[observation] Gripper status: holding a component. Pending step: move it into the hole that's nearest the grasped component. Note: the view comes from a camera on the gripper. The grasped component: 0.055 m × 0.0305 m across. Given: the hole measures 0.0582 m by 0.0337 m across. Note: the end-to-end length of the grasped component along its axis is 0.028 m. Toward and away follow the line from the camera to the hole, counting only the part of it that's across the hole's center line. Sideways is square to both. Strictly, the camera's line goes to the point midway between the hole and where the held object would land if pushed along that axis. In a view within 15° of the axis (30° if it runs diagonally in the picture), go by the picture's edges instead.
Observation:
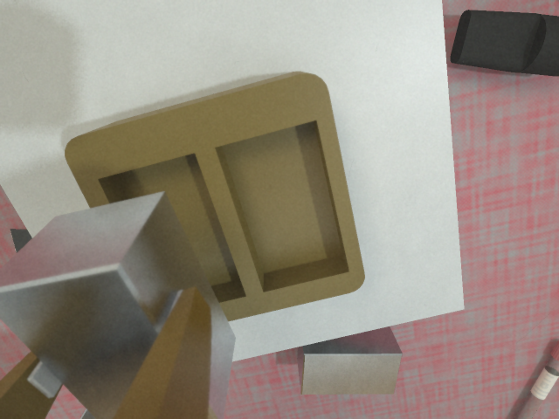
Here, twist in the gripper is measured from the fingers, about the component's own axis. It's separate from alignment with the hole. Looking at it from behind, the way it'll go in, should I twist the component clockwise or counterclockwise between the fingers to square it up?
counterclockwise
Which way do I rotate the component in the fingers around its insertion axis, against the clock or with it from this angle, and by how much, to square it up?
Against the clock, 8°
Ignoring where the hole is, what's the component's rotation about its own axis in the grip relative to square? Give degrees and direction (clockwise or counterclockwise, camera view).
8° clockwise
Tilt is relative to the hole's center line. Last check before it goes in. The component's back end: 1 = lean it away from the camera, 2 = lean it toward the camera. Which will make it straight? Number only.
2
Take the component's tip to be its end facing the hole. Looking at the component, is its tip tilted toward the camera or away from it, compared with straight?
toward
